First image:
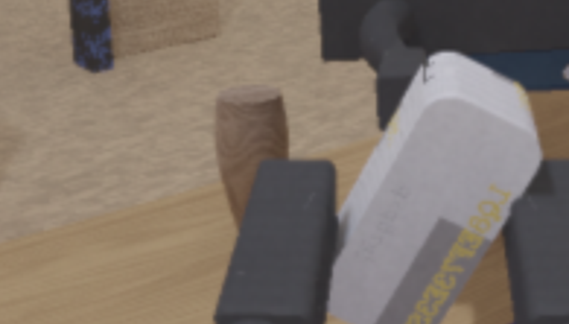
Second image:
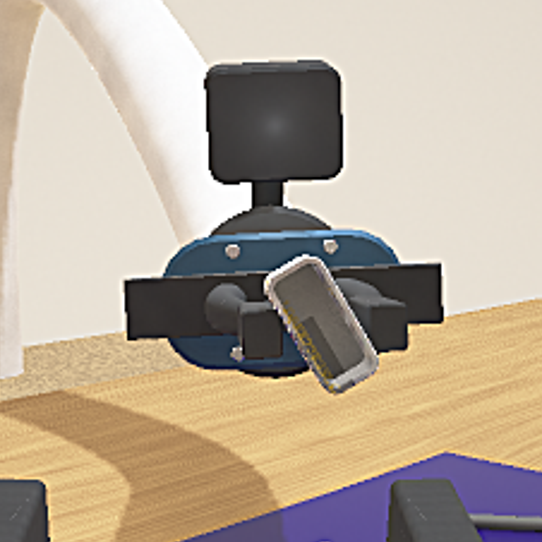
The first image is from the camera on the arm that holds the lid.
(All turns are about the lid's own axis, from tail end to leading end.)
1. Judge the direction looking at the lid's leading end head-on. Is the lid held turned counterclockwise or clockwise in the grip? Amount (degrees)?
Counterclockwise, 27.9 deg
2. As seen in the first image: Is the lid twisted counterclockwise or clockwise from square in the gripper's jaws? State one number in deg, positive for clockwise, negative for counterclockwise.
27.9
